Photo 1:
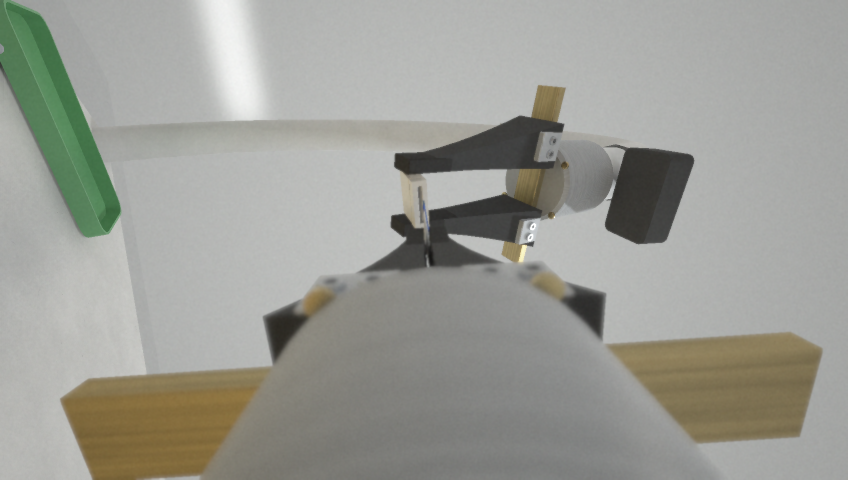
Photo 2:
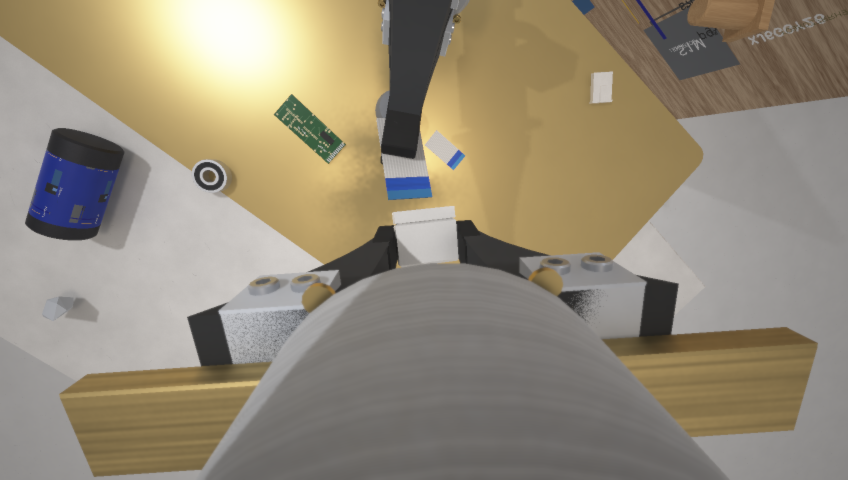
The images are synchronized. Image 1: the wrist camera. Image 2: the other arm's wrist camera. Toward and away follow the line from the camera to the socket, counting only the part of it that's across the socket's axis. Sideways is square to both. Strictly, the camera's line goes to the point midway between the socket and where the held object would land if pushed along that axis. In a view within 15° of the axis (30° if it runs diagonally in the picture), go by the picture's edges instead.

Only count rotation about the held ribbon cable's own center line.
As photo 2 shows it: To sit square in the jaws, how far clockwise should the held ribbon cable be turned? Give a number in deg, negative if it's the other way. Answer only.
-5
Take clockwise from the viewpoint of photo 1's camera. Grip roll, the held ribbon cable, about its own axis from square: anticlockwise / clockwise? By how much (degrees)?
5° anticlockwise
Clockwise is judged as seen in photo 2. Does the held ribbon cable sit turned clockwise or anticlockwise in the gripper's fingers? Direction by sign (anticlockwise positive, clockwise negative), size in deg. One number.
-5
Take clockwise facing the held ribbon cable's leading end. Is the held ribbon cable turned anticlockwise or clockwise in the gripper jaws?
clockwise
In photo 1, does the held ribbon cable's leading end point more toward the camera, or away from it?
away
